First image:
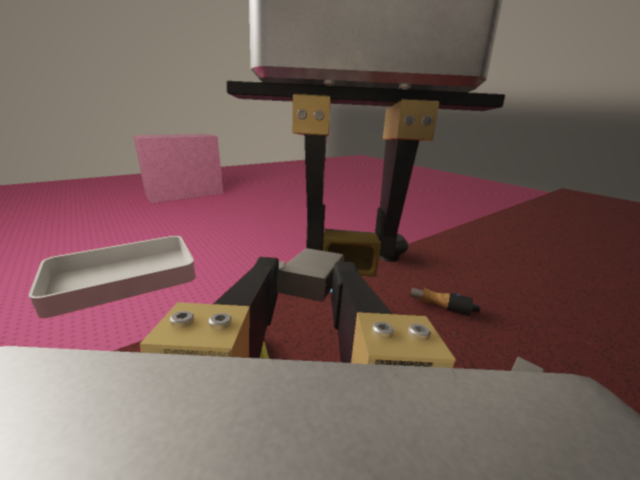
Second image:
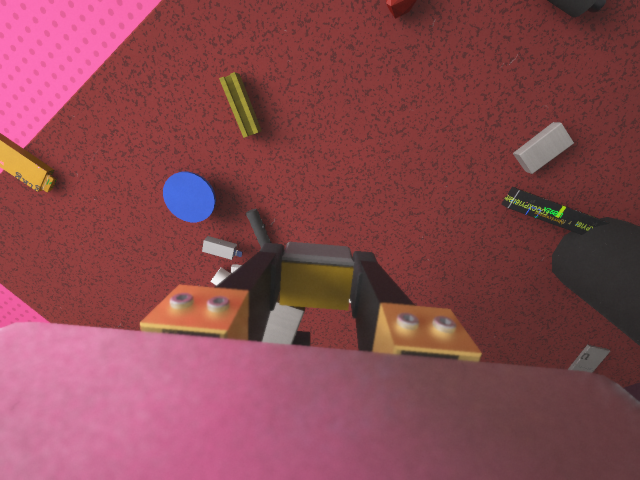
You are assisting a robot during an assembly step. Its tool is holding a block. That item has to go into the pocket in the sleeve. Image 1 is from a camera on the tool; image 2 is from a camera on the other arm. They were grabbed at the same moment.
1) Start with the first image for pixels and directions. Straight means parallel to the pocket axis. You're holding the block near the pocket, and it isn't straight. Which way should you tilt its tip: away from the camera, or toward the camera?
toward
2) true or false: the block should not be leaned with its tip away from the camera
true
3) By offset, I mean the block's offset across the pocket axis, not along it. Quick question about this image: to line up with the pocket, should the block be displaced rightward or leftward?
It should be displaced rightward.
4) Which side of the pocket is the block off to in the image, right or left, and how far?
Left, 14.8 mm
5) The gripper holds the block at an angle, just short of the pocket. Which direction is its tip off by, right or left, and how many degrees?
Right, 15 degrees
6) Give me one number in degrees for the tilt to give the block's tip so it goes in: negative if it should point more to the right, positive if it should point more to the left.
+15°
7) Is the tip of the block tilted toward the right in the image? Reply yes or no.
yes
